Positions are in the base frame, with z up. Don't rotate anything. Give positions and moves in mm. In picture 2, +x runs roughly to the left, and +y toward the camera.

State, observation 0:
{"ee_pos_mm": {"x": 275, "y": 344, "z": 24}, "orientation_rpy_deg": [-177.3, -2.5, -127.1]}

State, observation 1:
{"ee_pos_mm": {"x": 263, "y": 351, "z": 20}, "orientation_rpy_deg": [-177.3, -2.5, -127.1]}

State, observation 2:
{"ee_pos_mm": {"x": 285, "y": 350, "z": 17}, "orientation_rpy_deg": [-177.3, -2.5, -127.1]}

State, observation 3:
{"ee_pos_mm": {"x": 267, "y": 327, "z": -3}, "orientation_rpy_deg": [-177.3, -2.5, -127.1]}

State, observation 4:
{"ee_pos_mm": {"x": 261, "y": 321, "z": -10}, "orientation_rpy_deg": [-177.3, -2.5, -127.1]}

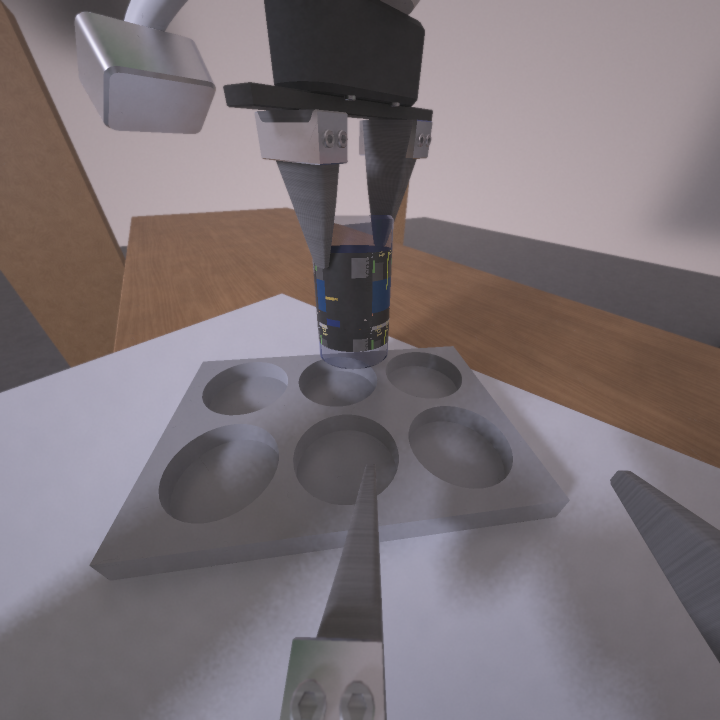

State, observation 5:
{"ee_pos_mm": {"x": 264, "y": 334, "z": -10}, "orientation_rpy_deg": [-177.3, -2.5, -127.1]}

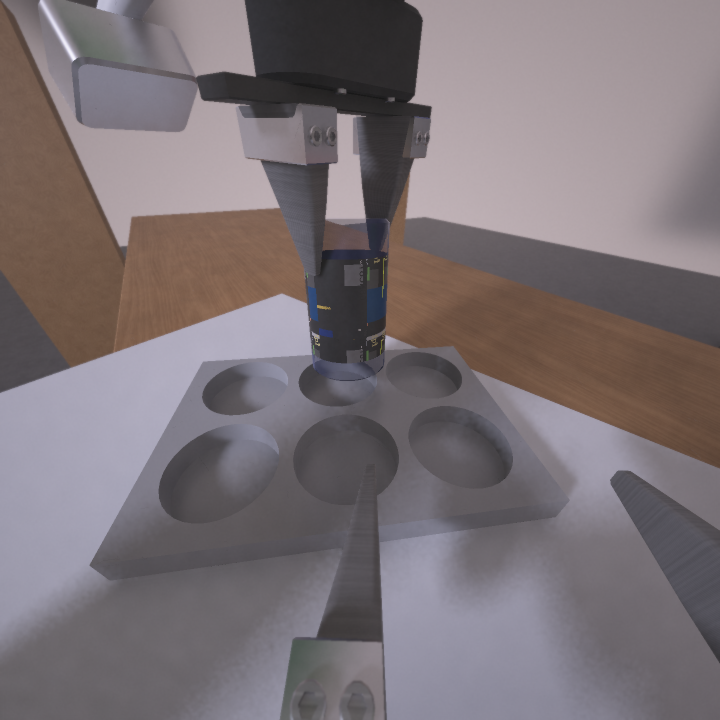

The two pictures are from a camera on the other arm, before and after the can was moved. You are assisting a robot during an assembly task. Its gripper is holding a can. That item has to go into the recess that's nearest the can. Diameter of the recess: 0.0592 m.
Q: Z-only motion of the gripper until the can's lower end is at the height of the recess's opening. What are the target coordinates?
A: {"x": 264, "y": 334, "z": -24}
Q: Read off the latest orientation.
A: [-177.3, -2.5, -127.1]
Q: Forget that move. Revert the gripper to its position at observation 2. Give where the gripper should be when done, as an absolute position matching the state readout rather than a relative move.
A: {"x": 285, "y": 350, "z": 17}
